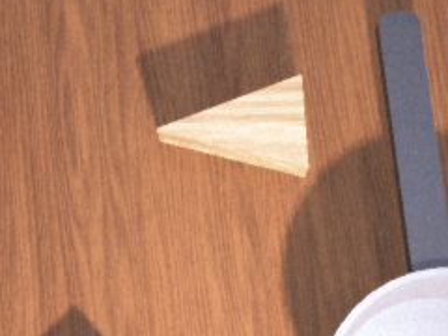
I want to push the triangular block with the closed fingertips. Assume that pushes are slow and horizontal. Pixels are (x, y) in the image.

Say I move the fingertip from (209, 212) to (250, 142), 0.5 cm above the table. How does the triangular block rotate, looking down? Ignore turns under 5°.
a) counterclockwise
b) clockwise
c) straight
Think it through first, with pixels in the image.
In the image, it goes mostly up.
The center of mass is at (254, 129).
The push's line passes through the center of mass.
Pushing up, through the center of mass, slides it with almost no turn.
Answer: c
